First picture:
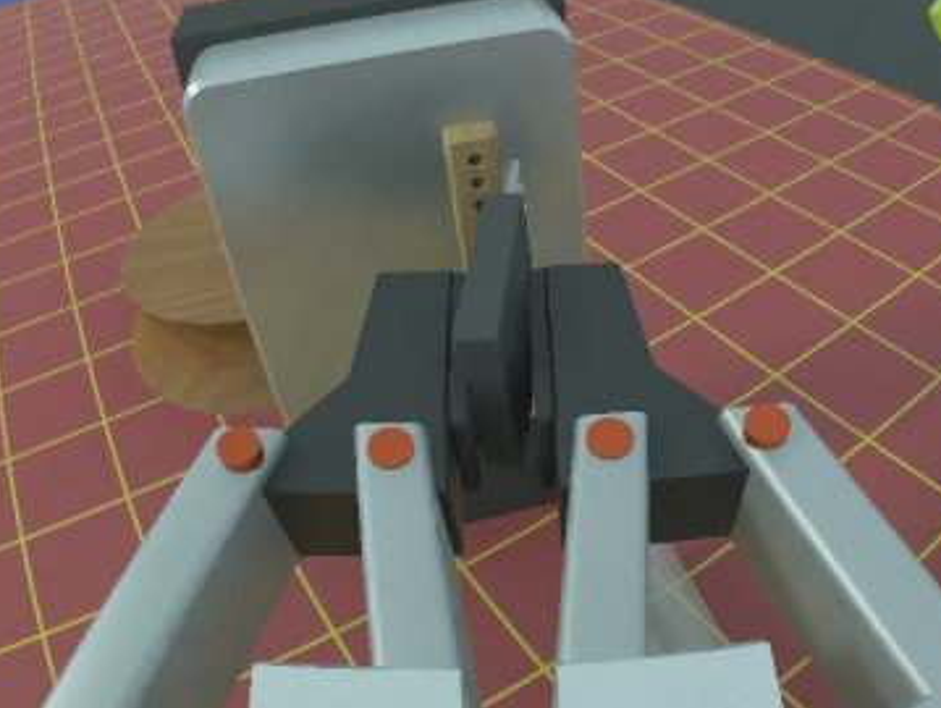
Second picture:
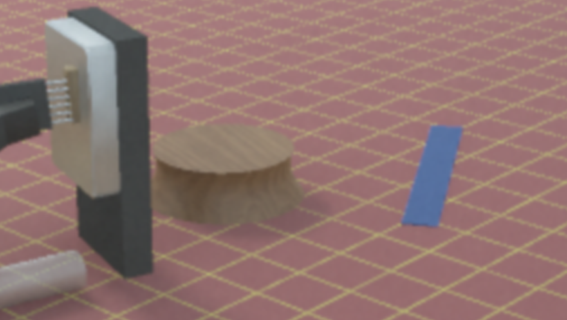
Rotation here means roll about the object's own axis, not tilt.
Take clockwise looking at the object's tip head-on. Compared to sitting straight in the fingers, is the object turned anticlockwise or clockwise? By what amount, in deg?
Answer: clockwise, 4°
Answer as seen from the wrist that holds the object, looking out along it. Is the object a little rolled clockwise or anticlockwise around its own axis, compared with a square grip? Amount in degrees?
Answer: anticlockwise, 4°
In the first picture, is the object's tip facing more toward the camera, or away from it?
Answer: away
